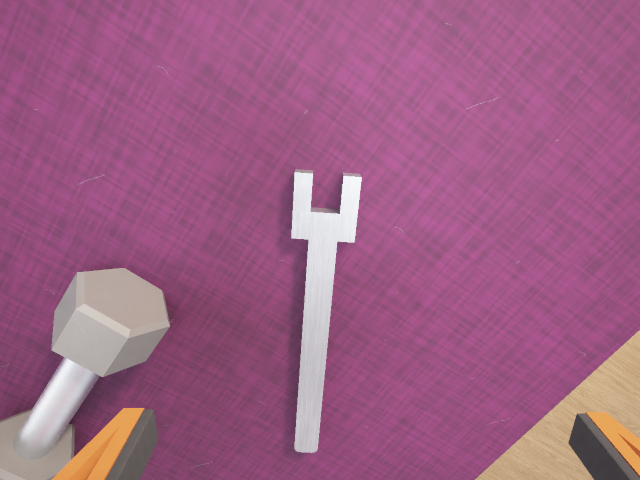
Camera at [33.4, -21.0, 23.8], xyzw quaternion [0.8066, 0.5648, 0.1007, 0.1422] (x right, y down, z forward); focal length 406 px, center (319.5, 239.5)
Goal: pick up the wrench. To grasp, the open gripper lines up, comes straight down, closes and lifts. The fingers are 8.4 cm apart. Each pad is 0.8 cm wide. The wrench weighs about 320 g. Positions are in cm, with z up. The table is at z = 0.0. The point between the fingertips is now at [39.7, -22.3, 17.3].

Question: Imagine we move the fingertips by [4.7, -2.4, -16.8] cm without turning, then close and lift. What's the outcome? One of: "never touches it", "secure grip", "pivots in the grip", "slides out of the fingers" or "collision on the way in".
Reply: secure grip

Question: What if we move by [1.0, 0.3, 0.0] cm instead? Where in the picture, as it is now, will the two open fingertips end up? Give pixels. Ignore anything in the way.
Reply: [191, 456] and [590, 459]
